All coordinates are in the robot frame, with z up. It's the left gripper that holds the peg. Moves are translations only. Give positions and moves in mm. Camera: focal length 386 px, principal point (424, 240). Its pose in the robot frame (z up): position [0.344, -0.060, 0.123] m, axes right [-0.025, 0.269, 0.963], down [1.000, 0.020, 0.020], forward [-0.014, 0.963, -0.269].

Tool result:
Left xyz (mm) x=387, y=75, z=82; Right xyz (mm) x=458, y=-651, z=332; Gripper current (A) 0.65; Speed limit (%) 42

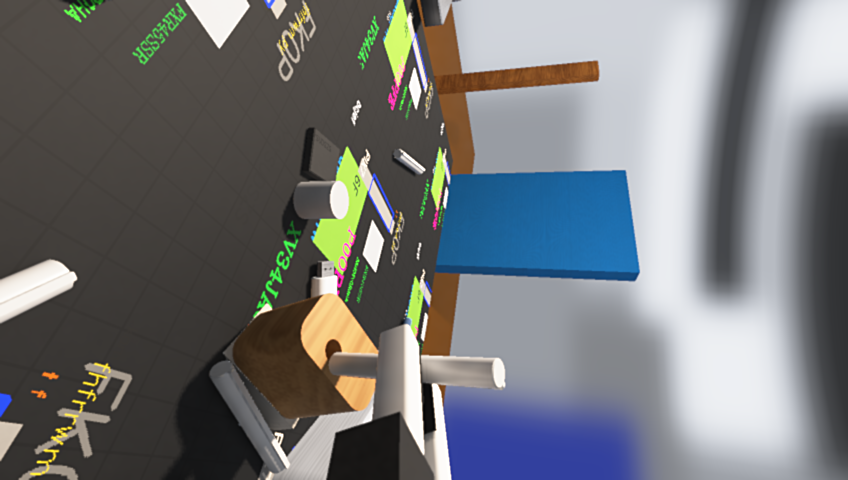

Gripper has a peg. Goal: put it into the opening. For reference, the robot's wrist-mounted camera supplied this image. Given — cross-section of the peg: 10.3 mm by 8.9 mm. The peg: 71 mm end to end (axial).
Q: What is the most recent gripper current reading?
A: 0.65 A
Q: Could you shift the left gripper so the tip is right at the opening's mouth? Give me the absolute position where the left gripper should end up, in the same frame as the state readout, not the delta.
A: x=383, y=77, z=80
